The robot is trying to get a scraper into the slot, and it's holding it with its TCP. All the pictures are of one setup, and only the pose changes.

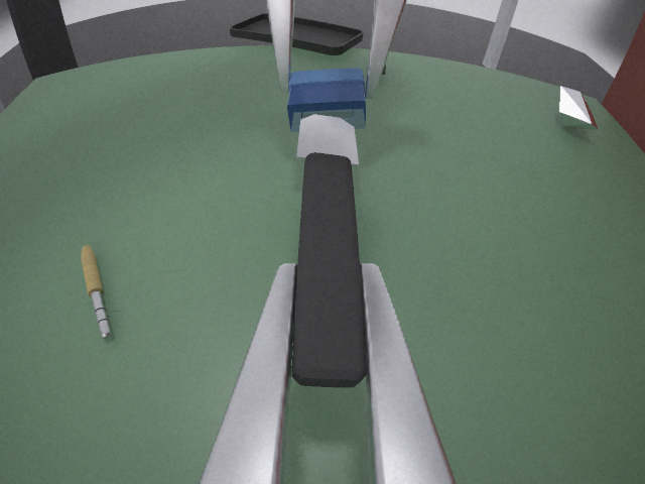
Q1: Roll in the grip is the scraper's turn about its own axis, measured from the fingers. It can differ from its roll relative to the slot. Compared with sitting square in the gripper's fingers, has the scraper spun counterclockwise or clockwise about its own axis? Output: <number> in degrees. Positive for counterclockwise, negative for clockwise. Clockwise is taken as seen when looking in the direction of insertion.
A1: -9

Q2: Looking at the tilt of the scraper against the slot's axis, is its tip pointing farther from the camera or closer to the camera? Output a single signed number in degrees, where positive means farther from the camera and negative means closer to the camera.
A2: 2

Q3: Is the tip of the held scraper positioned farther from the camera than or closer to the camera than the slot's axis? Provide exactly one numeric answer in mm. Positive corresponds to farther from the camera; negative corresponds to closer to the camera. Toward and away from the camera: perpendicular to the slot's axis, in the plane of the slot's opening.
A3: -7

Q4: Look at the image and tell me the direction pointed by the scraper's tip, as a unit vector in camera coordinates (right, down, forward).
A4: [0.01, -0.77, 0.64]

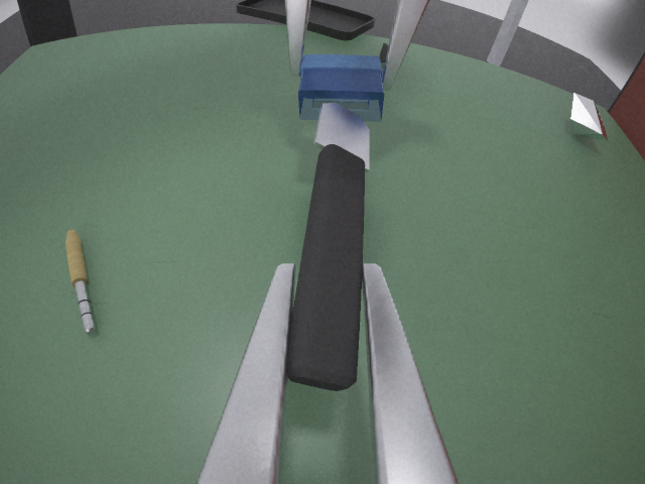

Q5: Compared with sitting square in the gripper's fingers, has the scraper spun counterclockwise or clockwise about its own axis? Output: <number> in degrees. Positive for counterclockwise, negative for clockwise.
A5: -31

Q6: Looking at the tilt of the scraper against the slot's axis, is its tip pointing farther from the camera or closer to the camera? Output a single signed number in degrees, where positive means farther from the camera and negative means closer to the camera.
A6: 2

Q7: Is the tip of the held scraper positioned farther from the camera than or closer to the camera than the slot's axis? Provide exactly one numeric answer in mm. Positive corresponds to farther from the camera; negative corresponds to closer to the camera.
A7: 1

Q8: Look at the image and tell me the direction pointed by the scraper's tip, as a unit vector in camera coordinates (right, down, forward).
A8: [0.10, -0.79, 0.60]

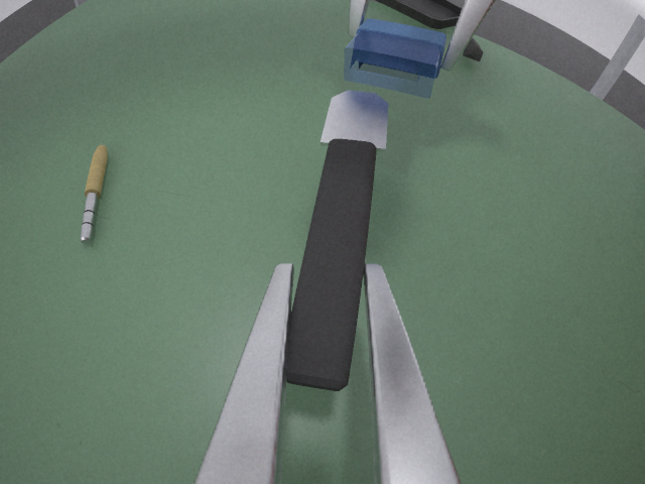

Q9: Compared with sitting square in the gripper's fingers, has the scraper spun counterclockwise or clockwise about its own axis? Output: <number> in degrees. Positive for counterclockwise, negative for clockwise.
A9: 1

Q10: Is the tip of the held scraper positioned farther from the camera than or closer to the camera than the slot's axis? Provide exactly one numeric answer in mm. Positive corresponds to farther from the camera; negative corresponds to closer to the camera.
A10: 15

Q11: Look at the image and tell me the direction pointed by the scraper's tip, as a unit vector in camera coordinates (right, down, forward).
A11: [0.16, -0.85, 0.50]
